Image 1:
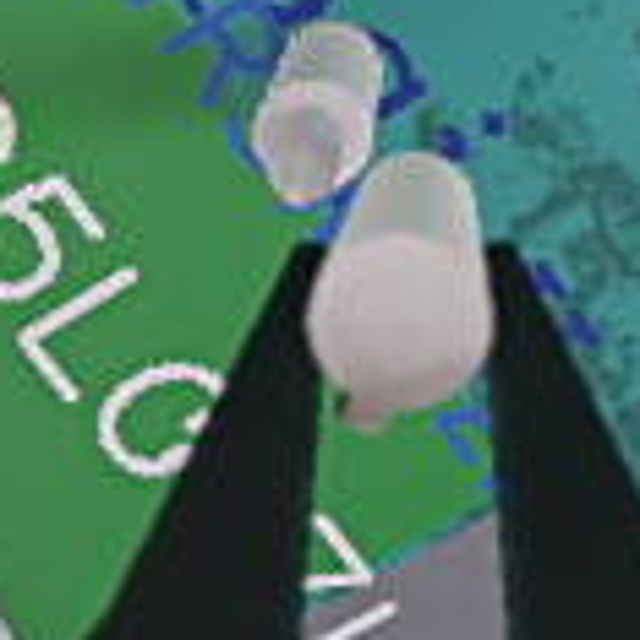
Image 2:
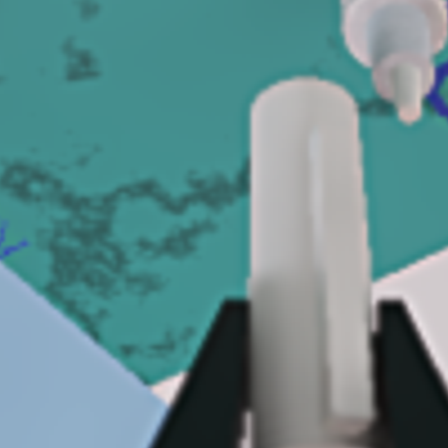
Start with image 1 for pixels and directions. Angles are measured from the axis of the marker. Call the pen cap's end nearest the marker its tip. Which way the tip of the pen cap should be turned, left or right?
It should be turned to the left.
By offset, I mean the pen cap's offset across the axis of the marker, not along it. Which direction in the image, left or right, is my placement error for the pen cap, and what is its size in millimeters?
Right, 11 mm
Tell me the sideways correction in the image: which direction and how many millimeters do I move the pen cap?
Left, 11 mm
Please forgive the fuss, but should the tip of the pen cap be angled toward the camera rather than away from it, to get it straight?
Yes
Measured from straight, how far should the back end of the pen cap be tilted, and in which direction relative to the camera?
11°, away from the camera
